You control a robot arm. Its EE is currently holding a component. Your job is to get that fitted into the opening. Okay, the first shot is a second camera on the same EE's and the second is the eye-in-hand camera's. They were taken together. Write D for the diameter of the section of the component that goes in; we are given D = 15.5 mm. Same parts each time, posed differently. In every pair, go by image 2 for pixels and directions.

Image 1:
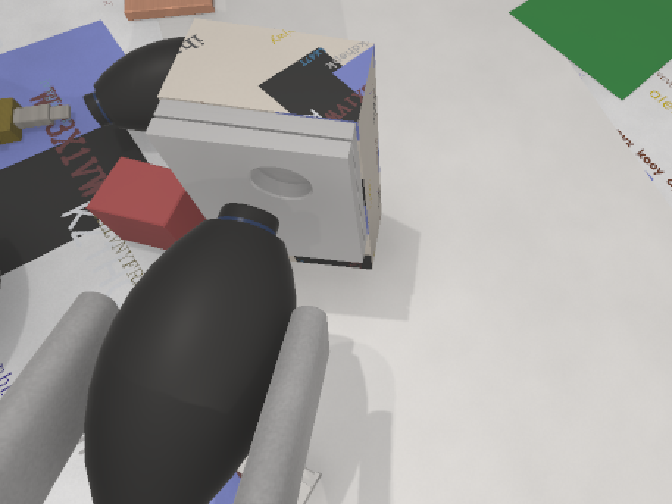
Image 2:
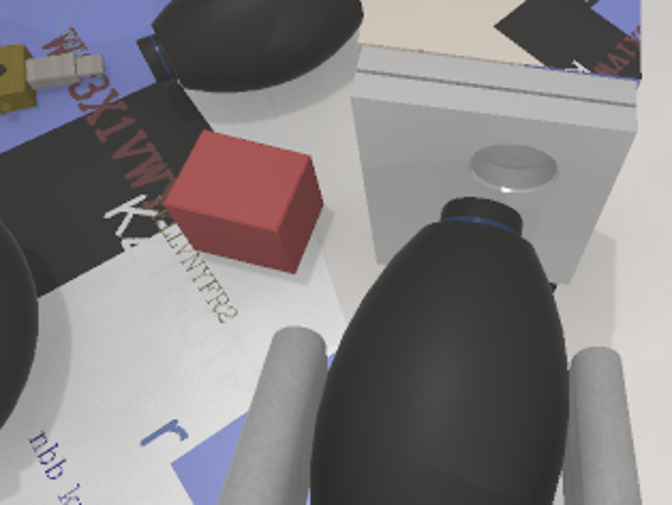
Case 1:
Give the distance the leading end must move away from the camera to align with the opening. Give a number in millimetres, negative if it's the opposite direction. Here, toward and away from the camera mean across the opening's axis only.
1
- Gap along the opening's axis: 11 mm

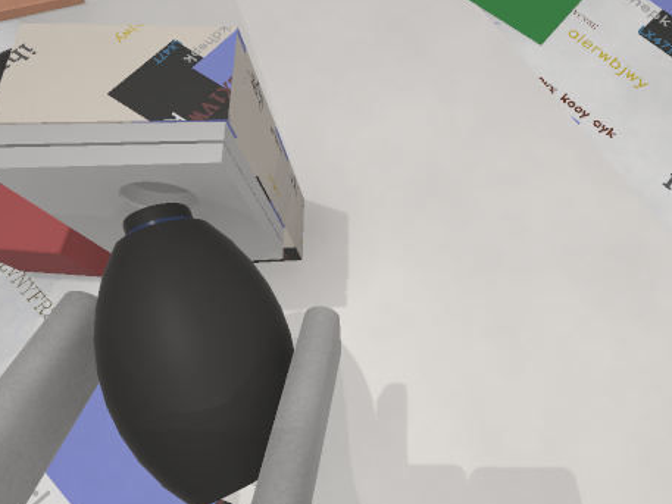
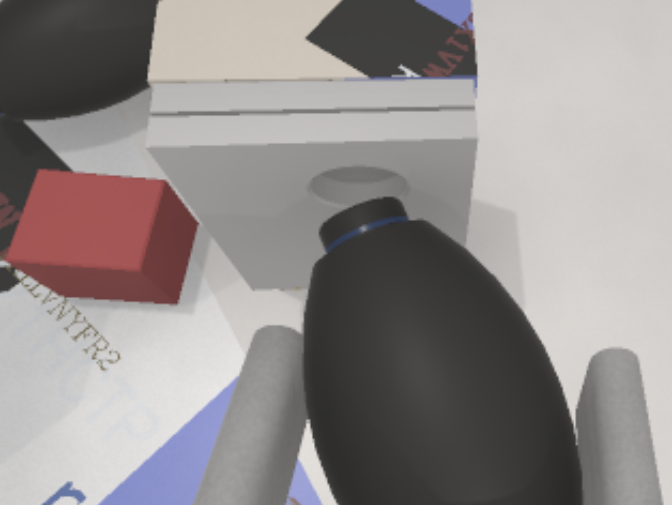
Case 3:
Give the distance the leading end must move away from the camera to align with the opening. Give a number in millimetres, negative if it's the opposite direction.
0
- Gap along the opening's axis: 5 mm

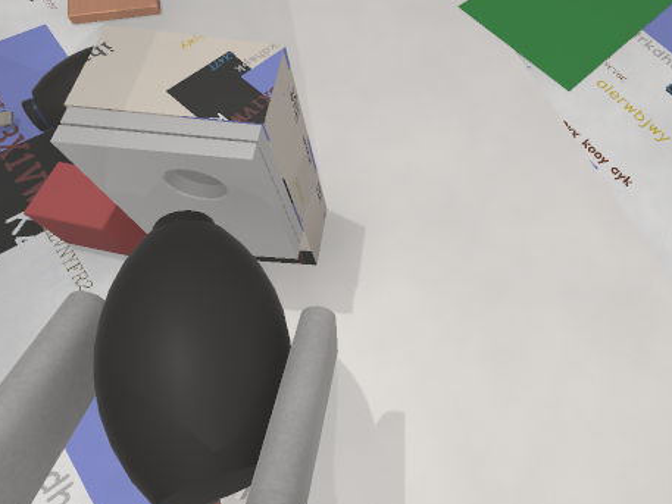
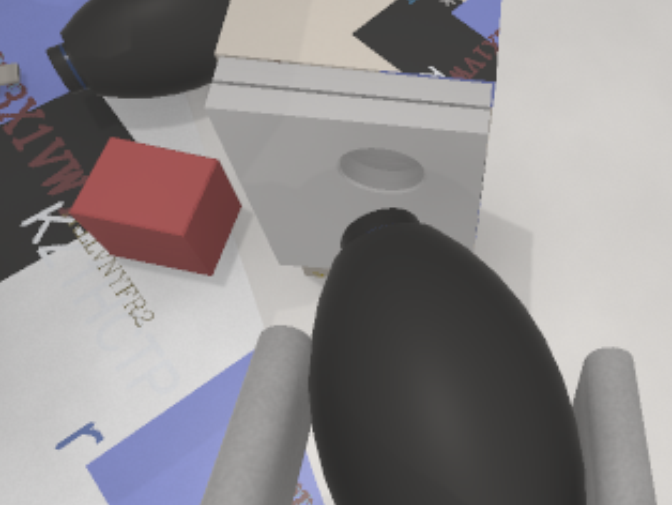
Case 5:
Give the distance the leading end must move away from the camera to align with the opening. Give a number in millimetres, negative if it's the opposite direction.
2
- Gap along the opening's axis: 14 mm
